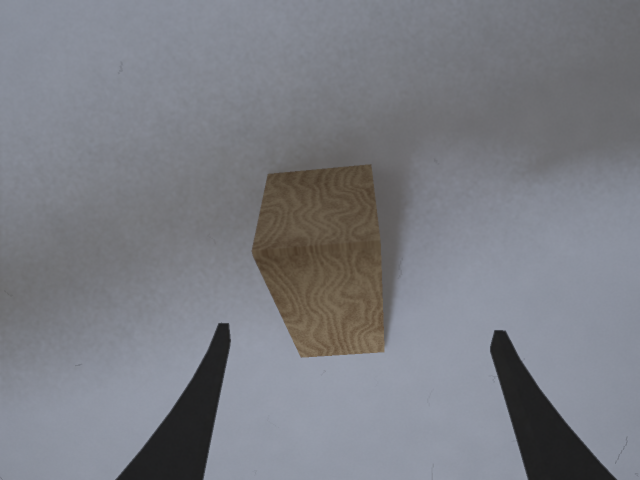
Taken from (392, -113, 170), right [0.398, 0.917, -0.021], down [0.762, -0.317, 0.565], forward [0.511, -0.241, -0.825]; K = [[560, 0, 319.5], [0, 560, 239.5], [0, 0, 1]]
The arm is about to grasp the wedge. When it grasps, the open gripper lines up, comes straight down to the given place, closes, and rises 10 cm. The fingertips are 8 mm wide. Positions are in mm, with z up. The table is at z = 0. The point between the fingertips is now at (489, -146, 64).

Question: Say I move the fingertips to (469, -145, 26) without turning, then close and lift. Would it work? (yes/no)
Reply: no

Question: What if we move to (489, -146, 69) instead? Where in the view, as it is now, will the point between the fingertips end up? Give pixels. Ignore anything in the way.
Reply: (361, 348)

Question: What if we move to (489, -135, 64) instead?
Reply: (400, 323)
